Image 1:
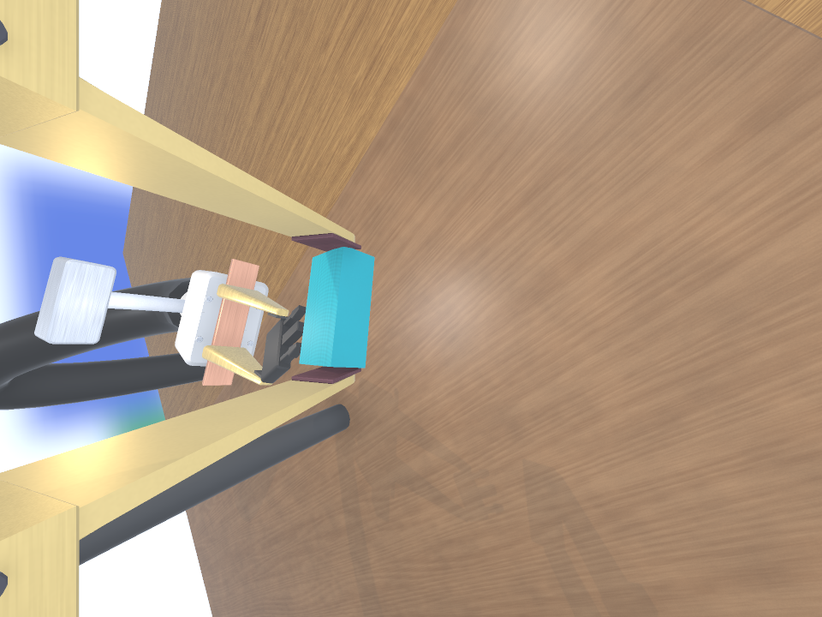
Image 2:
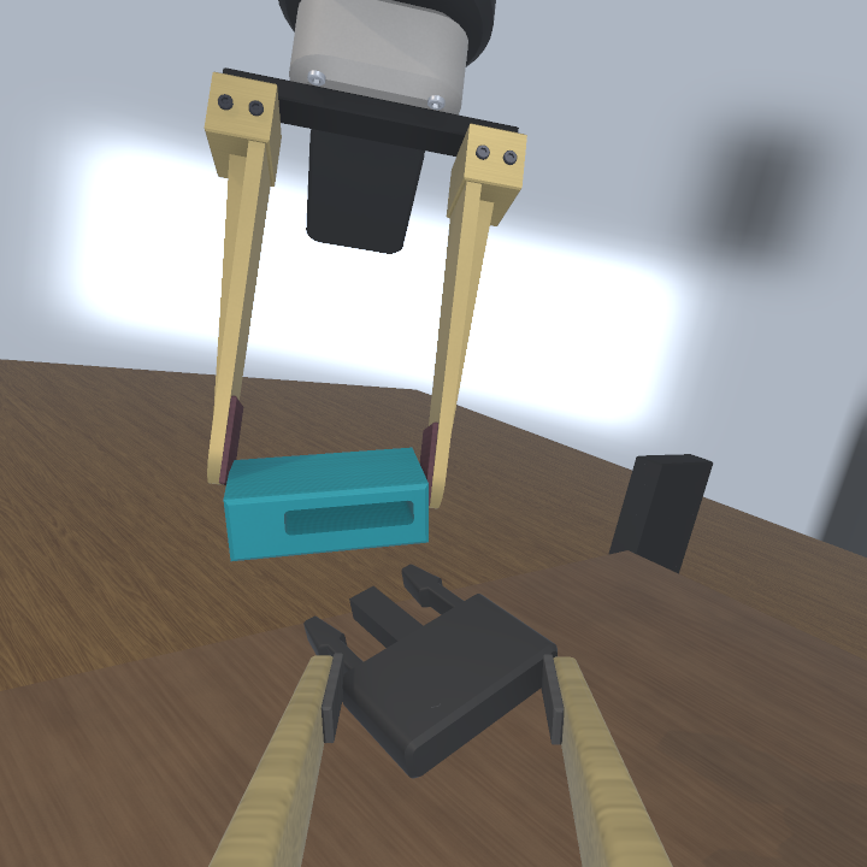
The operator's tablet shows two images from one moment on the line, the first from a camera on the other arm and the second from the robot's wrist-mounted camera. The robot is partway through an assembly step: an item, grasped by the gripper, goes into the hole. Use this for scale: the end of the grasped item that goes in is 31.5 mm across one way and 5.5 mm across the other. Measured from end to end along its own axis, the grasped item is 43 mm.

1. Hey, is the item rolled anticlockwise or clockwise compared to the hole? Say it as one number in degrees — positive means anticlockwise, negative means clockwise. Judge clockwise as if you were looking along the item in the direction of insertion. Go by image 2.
+8.6

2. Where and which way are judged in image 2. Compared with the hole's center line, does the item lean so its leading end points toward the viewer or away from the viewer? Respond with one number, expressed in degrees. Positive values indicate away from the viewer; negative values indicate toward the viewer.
-3.1

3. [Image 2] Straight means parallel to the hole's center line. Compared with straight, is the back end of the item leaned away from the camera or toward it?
Away from the camera

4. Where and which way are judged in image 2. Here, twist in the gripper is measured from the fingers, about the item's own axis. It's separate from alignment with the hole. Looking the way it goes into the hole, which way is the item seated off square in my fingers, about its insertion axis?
Counterclockwise

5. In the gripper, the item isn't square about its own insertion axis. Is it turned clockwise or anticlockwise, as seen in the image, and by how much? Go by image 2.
anticlockwise, 8.5°

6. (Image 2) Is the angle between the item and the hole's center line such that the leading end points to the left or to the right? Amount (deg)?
Left, 26.0 deg

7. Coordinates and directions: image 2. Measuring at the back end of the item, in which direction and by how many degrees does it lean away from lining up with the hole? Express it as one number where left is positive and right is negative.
-26.0°

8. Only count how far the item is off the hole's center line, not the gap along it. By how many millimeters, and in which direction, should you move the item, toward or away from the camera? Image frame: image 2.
6.4 mm toward the camera
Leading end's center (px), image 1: (302, 326)
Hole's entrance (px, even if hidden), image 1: (317, 321)
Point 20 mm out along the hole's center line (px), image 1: (298, 323)
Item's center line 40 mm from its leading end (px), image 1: (272, 355)
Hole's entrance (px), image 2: (350, 517)
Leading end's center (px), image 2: (362, 601)
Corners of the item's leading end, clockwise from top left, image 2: (303, 622), (412, 563), (415, 582), (308, 642)
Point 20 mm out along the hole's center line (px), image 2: (356, 556)
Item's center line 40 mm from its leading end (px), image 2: (479, 700)
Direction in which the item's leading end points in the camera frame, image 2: [-0.61, -0.28, 0.75]
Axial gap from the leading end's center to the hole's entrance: 28.8 mm
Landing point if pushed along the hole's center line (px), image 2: (351, 540)
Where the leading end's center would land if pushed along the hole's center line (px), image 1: (329, 323)

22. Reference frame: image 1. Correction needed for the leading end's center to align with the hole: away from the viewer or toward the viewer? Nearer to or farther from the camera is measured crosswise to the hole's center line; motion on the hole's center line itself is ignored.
Toward

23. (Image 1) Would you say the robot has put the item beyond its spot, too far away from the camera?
Yes

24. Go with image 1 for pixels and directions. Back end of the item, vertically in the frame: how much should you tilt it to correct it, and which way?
25.5°, up
